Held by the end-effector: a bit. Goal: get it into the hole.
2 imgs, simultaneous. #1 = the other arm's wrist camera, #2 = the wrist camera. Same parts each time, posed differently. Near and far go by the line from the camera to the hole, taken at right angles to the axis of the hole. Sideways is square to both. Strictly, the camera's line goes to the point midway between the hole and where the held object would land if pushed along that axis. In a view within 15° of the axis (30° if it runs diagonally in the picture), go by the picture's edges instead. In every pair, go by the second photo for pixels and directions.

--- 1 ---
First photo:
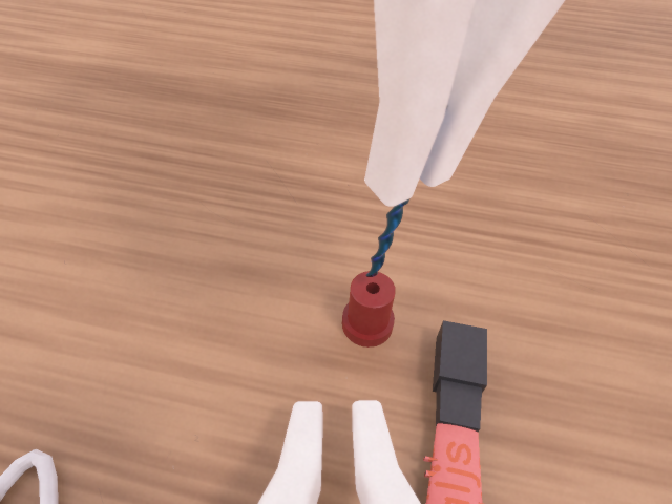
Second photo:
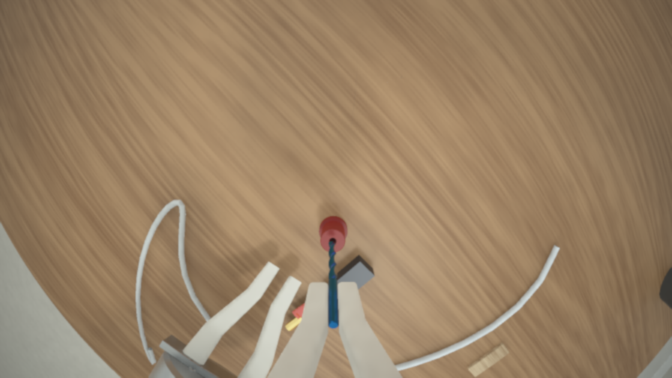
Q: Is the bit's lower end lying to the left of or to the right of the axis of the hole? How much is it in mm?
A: 0 mm
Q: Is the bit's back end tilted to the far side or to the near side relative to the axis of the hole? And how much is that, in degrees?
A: Far side, 8 degrees
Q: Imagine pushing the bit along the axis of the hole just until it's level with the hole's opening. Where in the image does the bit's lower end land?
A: (332, 239)
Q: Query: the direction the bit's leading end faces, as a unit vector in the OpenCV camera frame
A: [-0.01, -0.32, 0.95]

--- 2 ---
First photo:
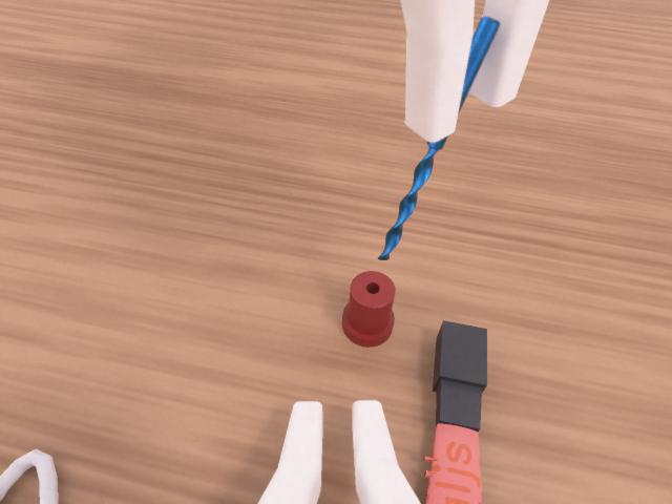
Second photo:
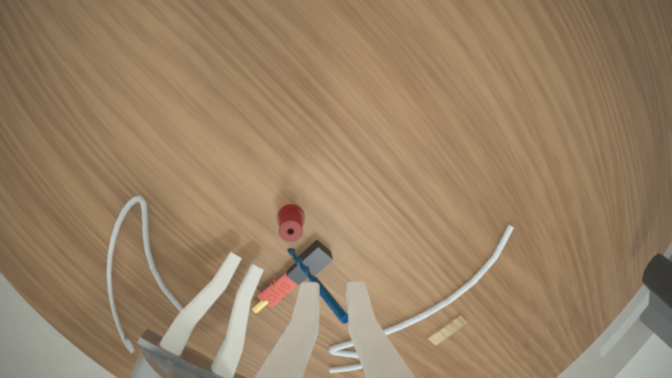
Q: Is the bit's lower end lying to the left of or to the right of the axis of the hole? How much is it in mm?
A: 0 mm
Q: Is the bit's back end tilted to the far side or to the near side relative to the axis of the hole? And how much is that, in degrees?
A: Near side, 4 degrees
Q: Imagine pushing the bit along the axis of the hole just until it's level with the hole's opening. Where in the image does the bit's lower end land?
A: (290, 235)
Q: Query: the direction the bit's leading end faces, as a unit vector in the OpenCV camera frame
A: [-0.43, -0.25, 0.87]

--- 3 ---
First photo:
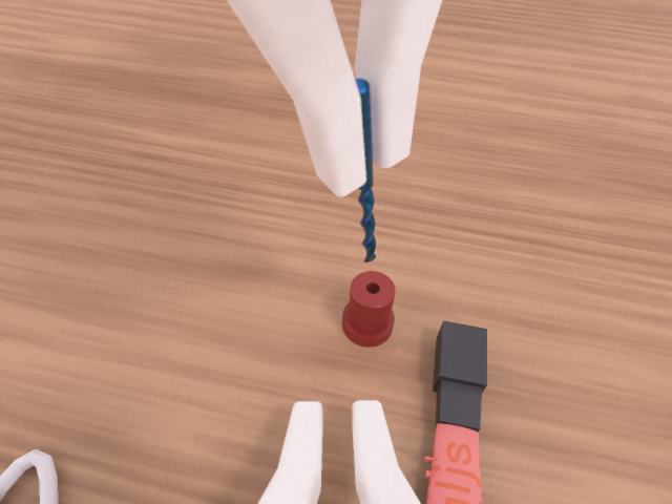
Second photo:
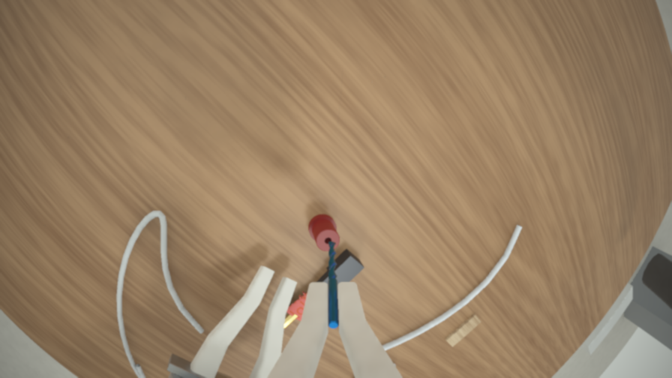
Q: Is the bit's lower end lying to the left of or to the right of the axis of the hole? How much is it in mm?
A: Right, 2 mm
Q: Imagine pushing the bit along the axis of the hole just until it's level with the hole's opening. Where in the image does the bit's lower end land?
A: (328, 235)
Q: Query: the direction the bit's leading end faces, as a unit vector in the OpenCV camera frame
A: [-0.01, -0.32, 0.95]

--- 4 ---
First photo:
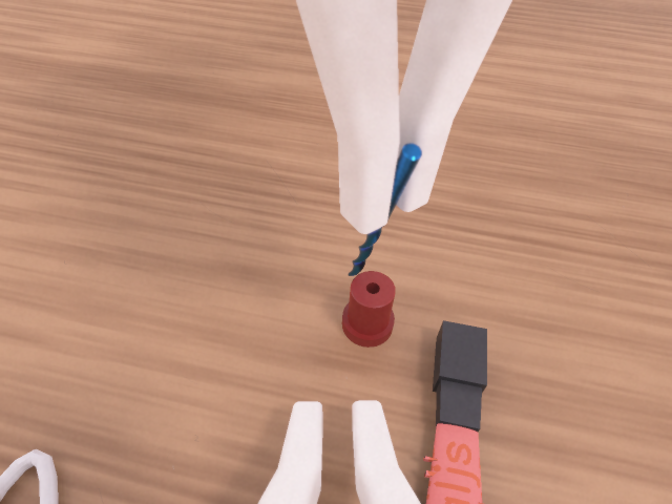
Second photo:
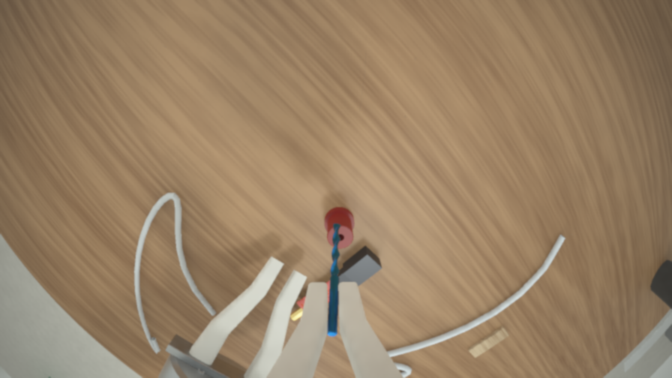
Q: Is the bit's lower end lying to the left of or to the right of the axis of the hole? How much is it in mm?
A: Left, 2 mm
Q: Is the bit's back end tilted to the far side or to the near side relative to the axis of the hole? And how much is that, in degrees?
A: Far side, 16 degrees
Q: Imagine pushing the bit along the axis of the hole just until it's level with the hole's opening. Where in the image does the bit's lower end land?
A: (337, 224)
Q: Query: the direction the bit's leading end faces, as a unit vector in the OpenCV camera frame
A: [0.04, -0.57, 0.82]
